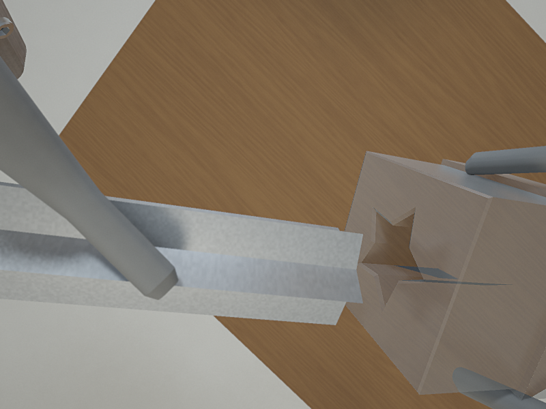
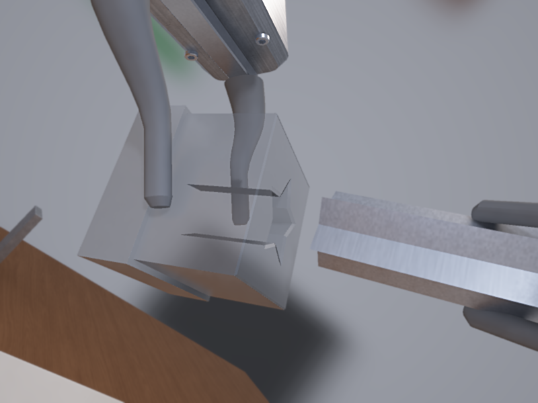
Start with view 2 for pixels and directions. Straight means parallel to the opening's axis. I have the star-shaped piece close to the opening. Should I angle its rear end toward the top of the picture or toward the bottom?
Top
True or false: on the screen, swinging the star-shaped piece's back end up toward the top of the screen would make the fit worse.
False
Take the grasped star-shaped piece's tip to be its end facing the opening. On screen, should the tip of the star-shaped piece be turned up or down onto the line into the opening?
down
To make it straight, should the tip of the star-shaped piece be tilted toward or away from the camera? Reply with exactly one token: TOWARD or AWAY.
TOWARD
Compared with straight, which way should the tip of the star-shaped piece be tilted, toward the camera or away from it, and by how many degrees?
Toward the camera, 2°
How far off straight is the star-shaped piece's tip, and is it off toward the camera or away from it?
2°, away from the camera
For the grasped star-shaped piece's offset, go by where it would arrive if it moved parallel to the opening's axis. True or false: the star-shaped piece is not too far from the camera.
False
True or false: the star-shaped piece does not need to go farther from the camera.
True
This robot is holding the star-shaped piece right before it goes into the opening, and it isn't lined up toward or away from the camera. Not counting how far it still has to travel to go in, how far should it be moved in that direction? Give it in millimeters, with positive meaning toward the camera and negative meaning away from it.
+4.7 mm
